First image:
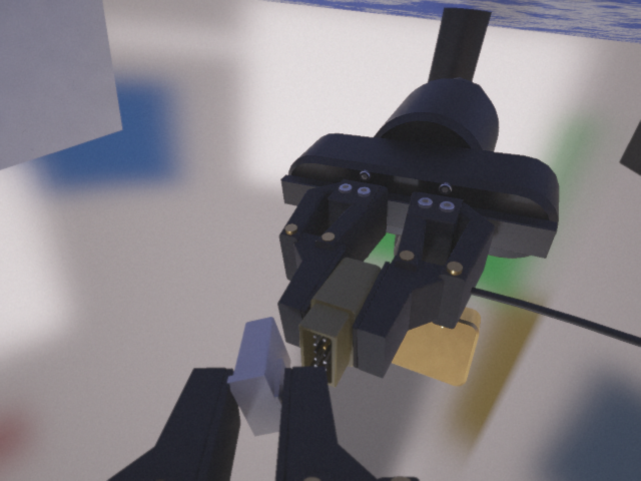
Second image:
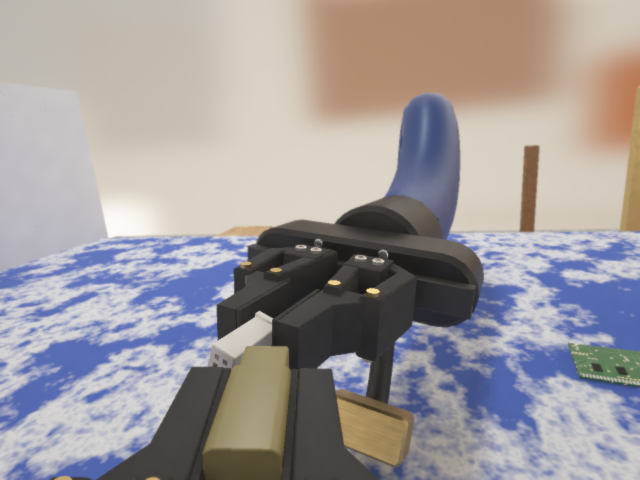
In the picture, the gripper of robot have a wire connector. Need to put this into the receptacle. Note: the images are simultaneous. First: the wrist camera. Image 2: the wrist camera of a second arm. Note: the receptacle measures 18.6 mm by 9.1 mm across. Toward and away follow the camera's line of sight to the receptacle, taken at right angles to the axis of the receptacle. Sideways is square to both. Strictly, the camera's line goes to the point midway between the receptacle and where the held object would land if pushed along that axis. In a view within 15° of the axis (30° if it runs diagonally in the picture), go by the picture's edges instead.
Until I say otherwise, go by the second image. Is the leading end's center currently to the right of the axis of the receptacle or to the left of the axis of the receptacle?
Left
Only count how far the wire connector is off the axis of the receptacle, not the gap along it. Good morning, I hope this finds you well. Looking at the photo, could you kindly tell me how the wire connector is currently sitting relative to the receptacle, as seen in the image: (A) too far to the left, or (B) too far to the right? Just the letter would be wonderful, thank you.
A
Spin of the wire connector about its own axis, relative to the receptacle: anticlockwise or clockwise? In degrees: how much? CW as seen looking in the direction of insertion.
15 deg anticlockwise
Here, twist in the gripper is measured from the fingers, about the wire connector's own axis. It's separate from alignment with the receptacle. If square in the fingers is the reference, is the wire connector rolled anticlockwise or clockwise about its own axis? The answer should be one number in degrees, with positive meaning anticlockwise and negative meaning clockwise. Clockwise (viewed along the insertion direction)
15
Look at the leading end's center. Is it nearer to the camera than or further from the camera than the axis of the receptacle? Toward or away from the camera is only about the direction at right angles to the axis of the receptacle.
Further
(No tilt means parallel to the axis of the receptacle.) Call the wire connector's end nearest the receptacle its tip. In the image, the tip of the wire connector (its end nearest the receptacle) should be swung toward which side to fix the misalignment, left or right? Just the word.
right
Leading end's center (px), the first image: [268, 342]
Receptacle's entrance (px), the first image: [317, 357]
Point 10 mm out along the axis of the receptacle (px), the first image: [300, 384]
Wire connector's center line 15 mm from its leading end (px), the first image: [262, 382]
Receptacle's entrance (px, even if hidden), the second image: [268, 378]
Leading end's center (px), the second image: [217, 376]
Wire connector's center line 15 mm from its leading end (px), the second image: [250, 351]
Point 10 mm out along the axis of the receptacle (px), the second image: [272, 355]
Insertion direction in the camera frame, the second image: [0.00, 0.32, -0.95]
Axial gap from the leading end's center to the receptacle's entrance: 2.3 mm
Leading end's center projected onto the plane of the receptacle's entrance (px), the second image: [215, 382]
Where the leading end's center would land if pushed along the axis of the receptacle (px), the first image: [273, 336]
